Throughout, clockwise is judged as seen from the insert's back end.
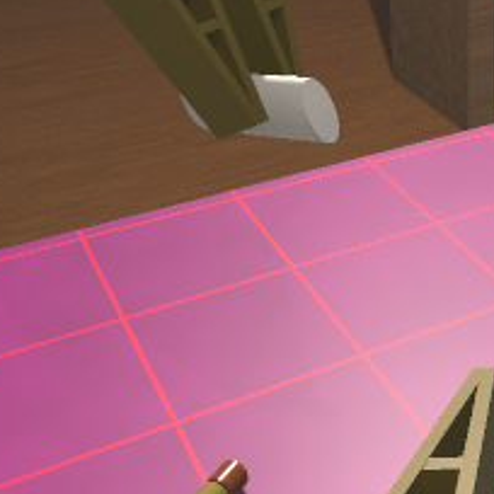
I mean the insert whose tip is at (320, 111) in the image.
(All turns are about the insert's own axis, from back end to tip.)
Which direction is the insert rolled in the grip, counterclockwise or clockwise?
Clockwise
